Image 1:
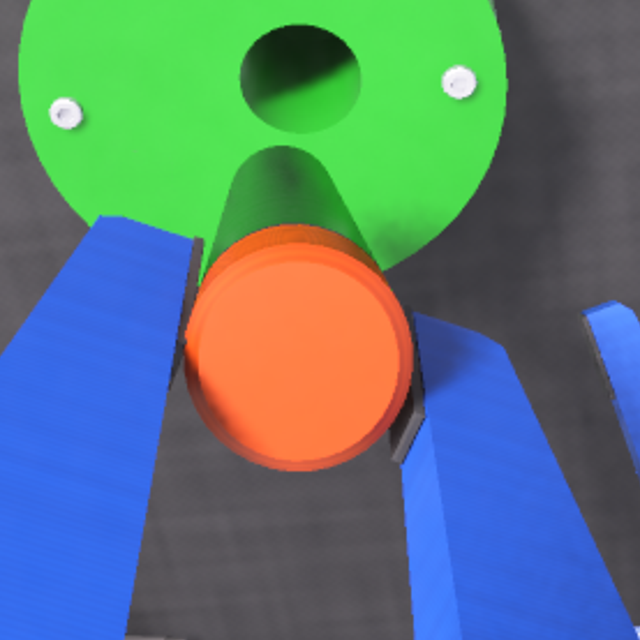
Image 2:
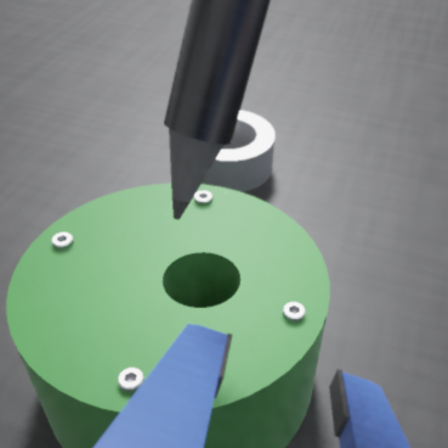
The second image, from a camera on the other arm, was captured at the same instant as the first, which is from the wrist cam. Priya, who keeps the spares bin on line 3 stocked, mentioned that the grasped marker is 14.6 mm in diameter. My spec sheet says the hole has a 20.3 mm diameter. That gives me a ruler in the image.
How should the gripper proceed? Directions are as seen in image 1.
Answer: Tilt the grasped marker's back end 26° away from the camera, pivoting on its leading end. Move the grasped marker 6.3 mm towards the camera. Then slide it straight in.
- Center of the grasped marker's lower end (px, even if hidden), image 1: (280, 185)
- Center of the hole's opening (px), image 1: (300, 80)
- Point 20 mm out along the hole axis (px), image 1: (294, 138)
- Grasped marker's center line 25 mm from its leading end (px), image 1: (282, 202)
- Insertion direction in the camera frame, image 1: [0.07, -0.47, 0.88]
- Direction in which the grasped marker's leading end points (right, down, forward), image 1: [0.01, -0.04, 1.00]
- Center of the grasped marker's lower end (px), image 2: (176, 218)
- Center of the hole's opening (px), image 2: (201, 278)
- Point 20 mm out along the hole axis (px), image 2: (198, 218)
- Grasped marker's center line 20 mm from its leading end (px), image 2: (198, 131)
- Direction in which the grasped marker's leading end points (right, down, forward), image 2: [-0.29, 0.87, 0.39]
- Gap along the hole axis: 23.6 mm
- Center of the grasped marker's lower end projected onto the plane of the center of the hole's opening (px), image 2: (182, 291)
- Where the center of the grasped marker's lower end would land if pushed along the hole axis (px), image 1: (288, 112)
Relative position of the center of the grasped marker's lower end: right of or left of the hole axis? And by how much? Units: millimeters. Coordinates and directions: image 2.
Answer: 5.1 mm left
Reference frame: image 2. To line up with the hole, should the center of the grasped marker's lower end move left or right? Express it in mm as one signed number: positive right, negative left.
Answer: +5.1
